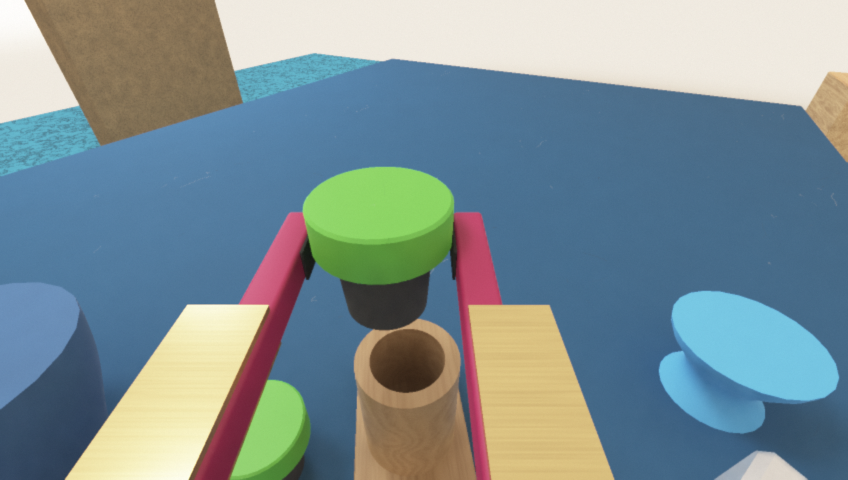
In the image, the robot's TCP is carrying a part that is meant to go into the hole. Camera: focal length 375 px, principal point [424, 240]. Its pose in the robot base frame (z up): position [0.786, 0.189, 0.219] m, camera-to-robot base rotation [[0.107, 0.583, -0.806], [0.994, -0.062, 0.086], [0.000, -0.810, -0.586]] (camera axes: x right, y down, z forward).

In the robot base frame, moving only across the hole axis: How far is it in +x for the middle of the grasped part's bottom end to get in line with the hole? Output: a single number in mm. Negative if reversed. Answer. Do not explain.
-3

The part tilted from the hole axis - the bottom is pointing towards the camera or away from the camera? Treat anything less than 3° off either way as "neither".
neither

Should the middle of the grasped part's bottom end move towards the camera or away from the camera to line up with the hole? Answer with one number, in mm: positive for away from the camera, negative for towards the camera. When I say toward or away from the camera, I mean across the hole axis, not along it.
3

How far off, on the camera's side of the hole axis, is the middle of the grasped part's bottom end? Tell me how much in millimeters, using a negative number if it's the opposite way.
3

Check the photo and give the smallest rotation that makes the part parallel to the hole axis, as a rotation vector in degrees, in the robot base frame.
[0, 0, 0]

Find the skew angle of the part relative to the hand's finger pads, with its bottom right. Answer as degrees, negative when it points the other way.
0

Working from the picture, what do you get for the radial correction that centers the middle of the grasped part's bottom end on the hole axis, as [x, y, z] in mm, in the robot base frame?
[-2.6, 6.9, 0.0]
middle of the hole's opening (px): [407, 358]
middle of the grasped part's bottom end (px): [387, 299]
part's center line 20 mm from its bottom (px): [384, 259]
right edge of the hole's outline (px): [444, 355]
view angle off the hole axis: 37°
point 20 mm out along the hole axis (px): [406, 328]
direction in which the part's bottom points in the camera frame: [0.00, 0.81, 0.59]
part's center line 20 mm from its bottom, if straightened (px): [384, 259]
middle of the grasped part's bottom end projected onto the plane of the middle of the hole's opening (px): [392, 364]
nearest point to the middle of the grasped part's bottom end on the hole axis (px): [404, 293]
